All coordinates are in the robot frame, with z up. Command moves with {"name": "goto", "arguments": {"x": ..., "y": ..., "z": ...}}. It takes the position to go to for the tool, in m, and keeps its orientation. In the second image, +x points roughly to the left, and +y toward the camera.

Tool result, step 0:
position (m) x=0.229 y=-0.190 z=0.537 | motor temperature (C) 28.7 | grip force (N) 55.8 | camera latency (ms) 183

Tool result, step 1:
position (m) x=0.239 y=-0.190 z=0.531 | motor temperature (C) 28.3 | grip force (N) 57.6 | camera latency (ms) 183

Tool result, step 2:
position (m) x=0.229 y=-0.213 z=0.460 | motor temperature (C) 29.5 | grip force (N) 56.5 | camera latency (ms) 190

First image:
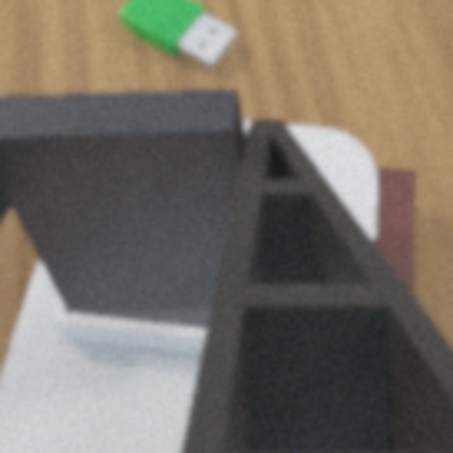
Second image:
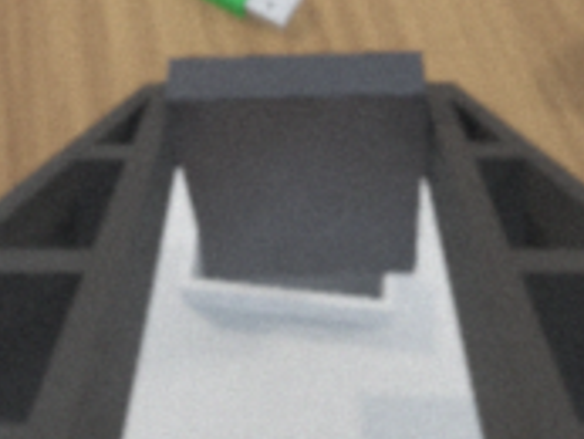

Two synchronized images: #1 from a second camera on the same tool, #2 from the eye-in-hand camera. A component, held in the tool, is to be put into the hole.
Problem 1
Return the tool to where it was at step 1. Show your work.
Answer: Now at x=0.229 y=-0.213 z=0.460
Move by x=0.010 y=0.023 z=0.071
x: 0.229 + 0.010 = 0.239
y: -0.213 + 0.023 = -0.190
z: 0.460 + 0.071 = 0.531
Final answer: {"name": "goto", "arguments": {"x": 0.239, "y": -0.190, "z": 0.531}}
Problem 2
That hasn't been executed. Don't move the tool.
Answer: {"name": "goto", "arguments": {"x": 0.229, "y": -0.213, "z": 0.460}}
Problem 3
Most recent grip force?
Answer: 56.5 N
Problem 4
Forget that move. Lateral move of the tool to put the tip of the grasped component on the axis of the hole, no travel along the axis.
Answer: {"name": "goto", "arguments": {"x": 0.233, "y": -0.217, "z": 0.460}}
